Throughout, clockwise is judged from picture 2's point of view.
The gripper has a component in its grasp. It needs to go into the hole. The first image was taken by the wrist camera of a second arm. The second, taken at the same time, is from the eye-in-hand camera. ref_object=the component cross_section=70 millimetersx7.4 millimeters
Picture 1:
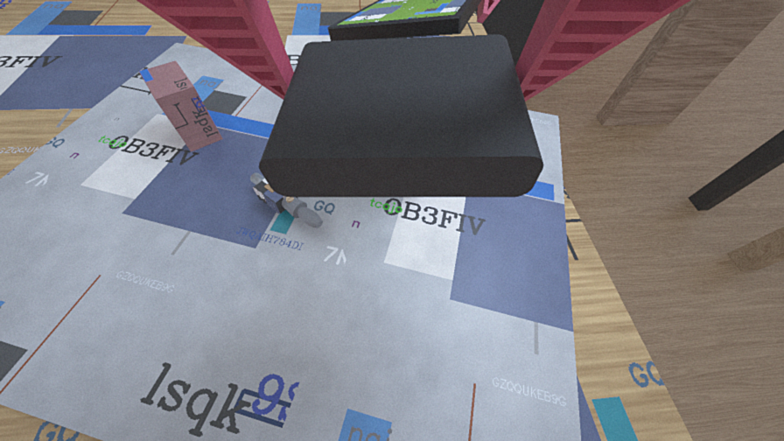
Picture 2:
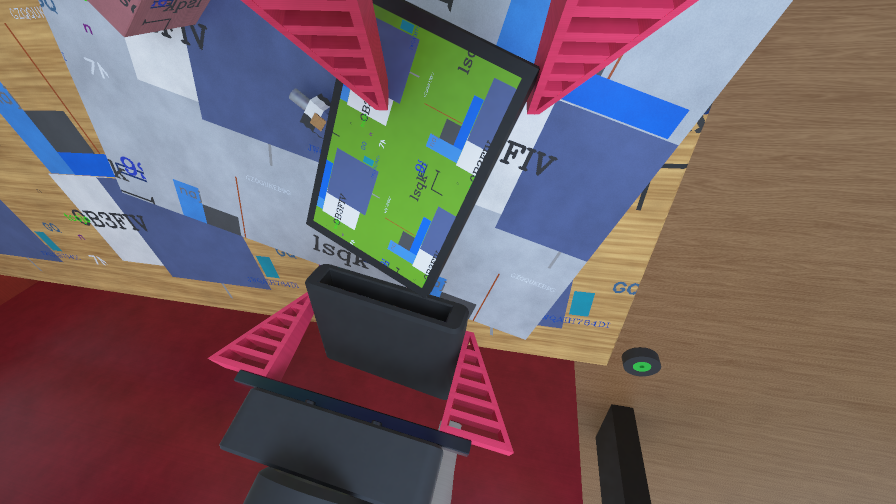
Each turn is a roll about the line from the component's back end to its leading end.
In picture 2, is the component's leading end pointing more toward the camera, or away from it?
Away
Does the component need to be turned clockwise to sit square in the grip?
No
